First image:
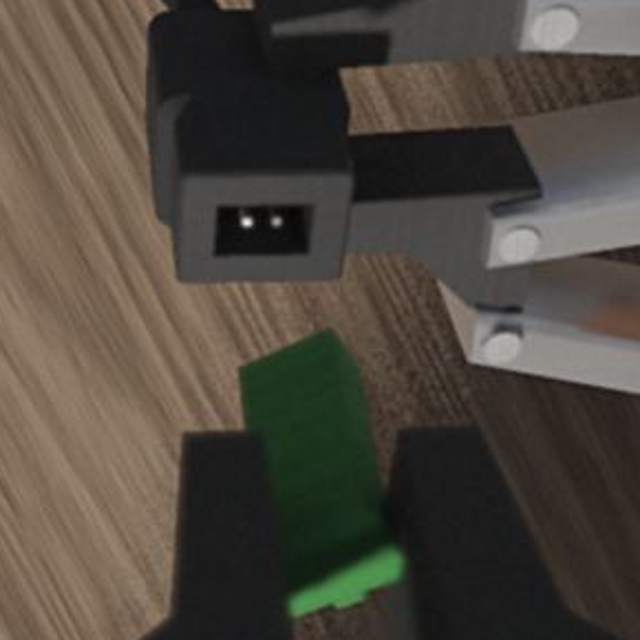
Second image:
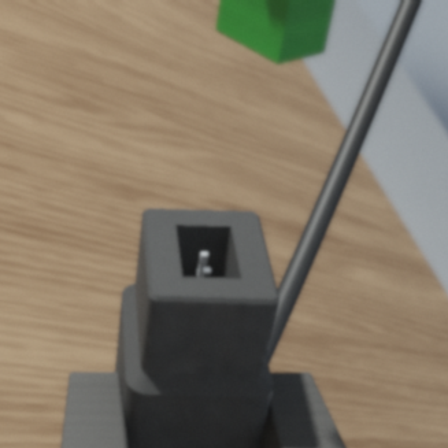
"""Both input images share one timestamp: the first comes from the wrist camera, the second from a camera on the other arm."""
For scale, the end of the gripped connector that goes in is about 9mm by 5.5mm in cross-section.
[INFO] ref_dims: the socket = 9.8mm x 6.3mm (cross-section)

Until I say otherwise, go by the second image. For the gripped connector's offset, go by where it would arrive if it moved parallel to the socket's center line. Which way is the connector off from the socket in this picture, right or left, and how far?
Right, 2 mm
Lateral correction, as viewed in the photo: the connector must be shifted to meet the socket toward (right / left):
Left
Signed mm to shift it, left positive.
2 mm
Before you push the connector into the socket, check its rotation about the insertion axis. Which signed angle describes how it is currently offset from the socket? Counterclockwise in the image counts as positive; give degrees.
+31°
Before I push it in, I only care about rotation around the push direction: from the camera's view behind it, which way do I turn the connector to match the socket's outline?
Clockwise
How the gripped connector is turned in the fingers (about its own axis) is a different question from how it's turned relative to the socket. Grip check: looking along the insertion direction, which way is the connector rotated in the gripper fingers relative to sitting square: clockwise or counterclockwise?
Counterclockwise
